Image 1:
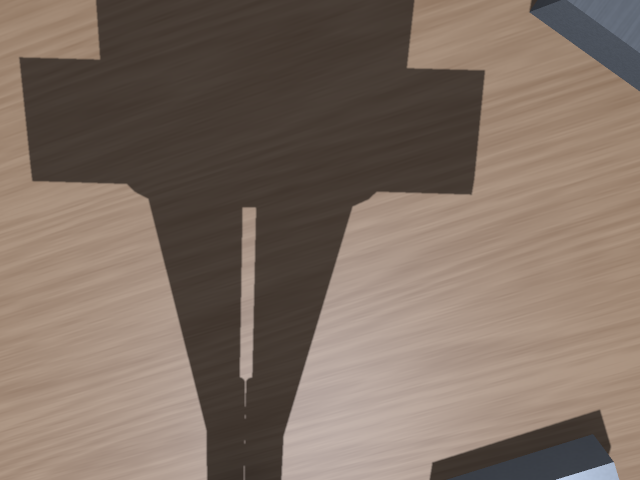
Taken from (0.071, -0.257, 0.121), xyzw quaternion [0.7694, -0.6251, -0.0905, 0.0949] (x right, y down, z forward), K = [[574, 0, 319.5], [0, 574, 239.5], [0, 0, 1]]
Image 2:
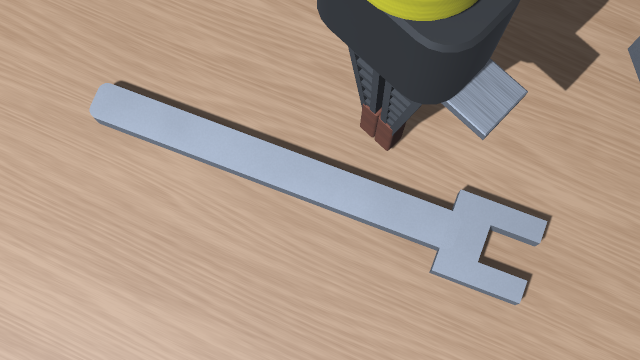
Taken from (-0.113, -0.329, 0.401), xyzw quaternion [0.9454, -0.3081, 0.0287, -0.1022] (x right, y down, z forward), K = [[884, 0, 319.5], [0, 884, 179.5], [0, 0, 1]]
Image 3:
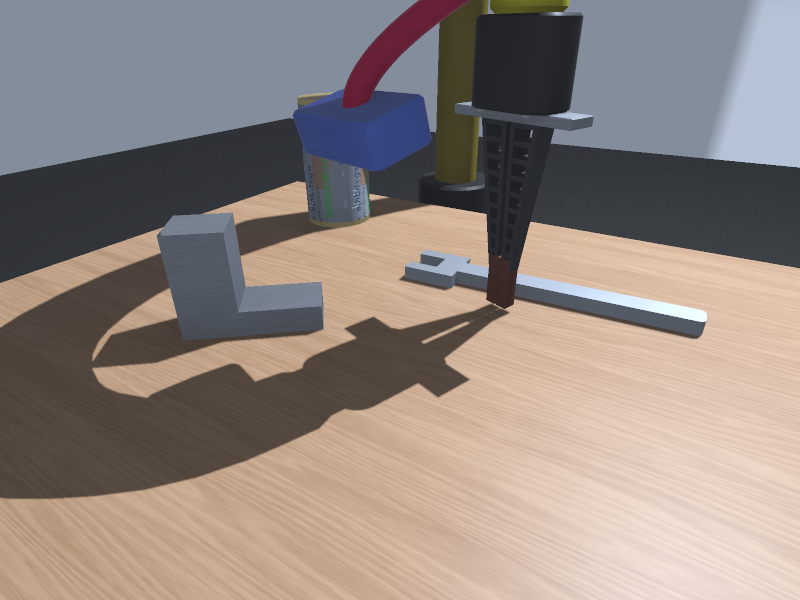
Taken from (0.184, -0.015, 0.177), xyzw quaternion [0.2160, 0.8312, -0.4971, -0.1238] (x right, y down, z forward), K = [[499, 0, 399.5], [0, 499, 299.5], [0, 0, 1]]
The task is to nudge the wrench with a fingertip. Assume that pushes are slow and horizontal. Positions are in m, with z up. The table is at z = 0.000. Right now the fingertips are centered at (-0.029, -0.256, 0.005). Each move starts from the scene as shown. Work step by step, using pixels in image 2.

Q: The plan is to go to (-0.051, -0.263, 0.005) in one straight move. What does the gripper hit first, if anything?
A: Path of the gripper's tip: (380, 131) to (349, 170)
Height above the table: 0.005 m to 0.005 m
After 0.018 m, a finger hits the wrench at (363, 178).
Answer: The wrench

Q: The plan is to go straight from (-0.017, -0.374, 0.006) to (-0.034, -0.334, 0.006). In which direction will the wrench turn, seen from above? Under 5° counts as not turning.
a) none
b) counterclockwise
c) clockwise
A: Center of mass: (329, 187)
Path: (562, 324) to (476, 274)
The line of the push goes through the center of mass.
That leaves almost no lever to turn it.
Answer: a

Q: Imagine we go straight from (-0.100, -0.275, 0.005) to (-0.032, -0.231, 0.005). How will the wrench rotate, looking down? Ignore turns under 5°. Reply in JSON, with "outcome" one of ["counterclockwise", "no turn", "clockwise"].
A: Center of mass: (329, 187)
Path: (279, 255) to (343, 94)
Looking along the push, its line passes 0.010 m left of the center of mass.
Pushing on the left turns it clockwise.
Answer: {"outcome": "clockwise"}

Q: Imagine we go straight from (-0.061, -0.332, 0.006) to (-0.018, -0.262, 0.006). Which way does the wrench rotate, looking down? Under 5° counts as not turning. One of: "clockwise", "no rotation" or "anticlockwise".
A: Center of mass: (329, 187)
Path: (425, 305) to (406, 128)
Looking along the push, its line passes 0.038 m right of the center of mass.
Pushing on the right turns it counterclockwise.
Answer: anticlockwise

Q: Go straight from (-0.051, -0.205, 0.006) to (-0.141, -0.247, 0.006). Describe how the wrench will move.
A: Center of mass: (329, 187)
Path: (277, 73) to (168, 256)
Looking along the push, its line passes 0.048 m right of the center of mass.
Pushing on the right turns it counterclockwise.
Answer: It slides, and turns counterclockwise by about 35° (seen from above).

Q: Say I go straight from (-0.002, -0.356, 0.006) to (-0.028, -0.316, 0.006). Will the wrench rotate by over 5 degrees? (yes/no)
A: Center of mass: (329, 187)
Path: (562, 271) to (462, 234)
Looking along the push, its line passes 0.001 m right of the center of mass.
That leaves almost no lever to turn it.
Answer: no
